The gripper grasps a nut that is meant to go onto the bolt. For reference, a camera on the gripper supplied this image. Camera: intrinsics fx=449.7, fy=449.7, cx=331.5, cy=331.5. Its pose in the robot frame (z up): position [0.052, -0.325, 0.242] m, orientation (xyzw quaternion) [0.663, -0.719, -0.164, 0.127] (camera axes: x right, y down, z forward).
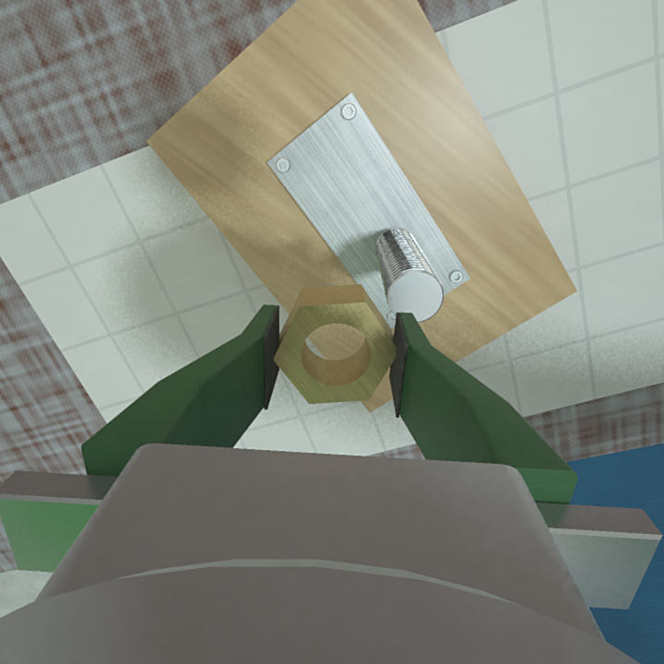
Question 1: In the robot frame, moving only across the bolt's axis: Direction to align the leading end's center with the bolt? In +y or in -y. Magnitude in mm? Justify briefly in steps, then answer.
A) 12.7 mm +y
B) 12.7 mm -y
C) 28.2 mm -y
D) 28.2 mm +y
Move right ≈ 28.5 mm, along [0.09, -1.00, 0.00]
Move away from the camera ≈ -2.9 mm, along [-1.00, -0.09, 0.00]
y: 28.5 × -1.0 + -2.9 × -0.09 = -28.2 mm
Answer: C

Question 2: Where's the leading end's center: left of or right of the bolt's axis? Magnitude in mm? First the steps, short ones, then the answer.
Leading end at [334, 332], bolt at [415, 297]
Gap along the axis ≈ 12.6 mm
Pushed straight on, it lands at [335, 317]
Its miss has a component of 82.2 px left
Scale that way ≈ 2.88 px/mm
Offset = 82.2 / 2.88 = 28.5 mm
Answer: 28.5 mm left

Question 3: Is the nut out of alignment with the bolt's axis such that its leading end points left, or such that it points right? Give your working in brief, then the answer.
Leading end at [334, 332]
10 mm back along its center line: [335, 345]
If it were straight, that would be at [333, 345]
The difference has a component of 1.6 px right
At about 3.24 px/mm, that's 1.6 / 3.24 = 0.5 mm
Its rear end leans asin(0.5 / 10) = 3° that way, so its leading end points left
Answer: left

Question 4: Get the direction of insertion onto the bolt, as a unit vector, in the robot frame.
[0.00, 0.00, -1.00]

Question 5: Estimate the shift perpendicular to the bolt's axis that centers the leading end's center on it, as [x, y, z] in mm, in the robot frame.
[5.4, -28.1, 0.0]

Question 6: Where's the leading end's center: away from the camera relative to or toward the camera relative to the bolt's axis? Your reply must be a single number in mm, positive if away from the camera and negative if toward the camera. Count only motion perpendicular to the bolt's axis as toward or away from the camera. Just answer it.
2.9

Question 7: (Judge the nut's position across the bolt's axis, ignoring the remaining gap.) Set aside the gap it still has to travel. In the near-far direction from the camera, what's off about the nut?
It's too far from the camera.

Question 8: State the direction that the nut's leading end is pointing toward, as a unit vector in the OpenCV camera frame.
[-0.01, -0.40, 0.92]

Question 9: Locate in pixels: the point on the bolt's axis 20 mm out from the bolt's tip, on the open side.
[424, 319]

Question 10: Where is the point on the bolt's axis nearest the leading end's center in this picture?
[421, 310]
